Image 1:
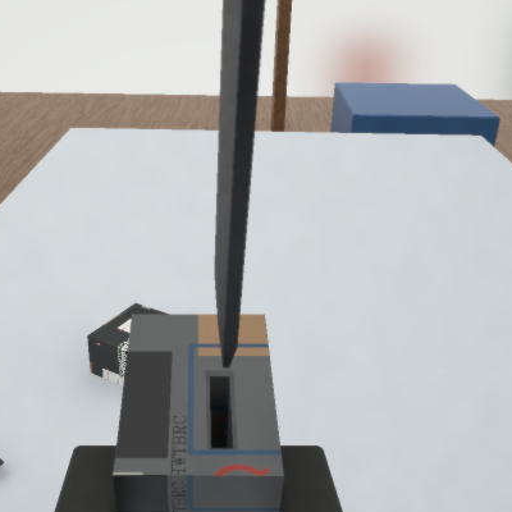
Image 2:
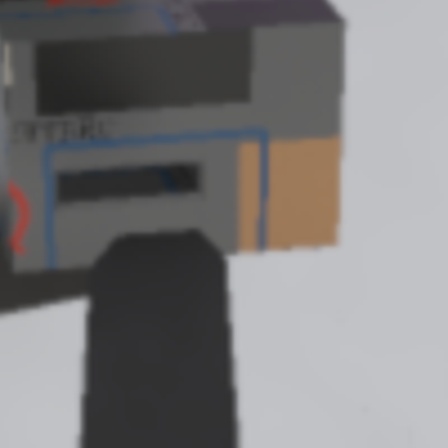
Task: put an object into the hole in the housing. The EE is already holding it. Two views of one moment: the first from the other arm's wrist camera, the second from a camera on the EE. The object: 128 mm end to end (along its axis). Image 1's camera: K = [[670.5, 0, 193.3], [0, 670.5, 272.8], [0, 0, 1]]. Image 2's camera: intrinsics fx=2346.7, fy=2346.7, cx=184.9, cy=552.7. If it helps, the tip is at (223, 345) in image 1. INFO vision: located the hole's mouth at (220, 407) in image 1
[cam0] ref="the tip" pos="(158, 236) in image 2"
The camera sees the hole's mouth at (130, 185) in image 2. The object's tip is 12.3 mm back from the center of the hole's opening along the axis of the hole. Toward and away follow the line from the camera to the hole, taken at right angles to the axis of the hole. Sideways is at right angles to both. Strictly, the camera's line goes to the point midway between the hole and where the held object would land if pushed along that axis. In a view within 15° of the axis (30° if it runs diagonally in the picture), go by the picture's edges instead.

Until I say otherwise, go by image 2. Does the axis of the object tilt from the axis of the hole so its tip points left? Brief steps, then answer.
Tip at (158, 236)
30 mm back along its center line: (159, 385)
If it were straight, that would be at (228, 380)
The difference has a component of 64.1 px left
At about 12.53 px/mm, that's 64.1 / 12.53 = 5.1 mm
Its rear end leans asin(5.1 / 30) = 10° that way, so its tip points right
Answer: no

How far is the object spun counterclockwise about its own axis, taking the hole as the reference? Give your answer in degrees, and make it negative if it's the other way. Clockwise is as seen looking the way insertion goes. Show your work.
Across its tip, its midline runs from (117, 239) to (198, 232)
Matched to the hole, that would run from (117, 236) to (199, 235)
So it's rolled about 4° counterclockwise
Answer: 4

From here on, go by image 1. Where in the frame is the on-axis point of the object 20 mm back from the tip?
(228, 241)

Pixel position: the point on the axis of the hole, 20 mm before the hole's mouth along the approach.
(224, 303)

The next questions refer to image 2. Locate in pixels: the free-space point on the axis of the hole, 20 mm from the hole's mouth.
(170, 269)

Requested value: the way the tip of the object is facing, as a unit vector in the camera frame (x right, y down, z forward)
[-0.01, -0.51, 0.86]

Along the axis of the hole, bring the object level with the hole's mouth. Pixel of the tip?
(134, 186)

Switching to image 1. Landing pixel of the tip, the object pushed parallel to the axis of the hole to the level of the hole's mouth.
(221, 405)

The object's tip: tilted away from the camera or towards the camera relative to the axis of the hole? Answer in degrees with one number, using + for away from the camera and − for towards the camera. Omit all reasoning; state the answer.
11
